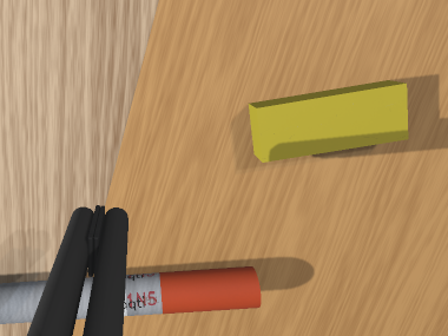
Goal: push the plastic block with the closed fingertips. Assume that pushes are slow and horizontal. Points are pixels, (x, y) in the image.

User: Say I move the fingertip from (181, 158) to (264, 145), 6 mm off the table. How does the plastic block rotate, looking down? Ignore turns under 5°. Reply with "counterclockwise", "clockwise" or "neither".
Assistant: neither
